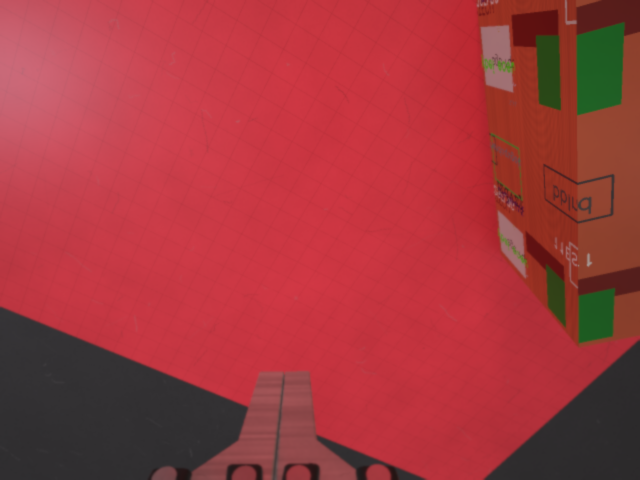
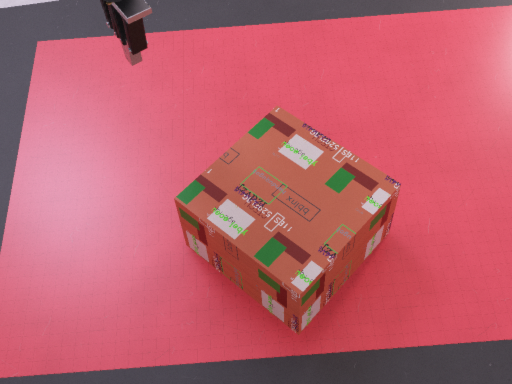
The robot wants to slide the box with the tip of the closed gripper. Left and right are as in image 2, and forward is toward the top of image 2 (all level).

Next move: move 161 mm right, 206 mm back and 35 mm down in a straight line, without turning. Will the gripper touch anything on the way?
No.
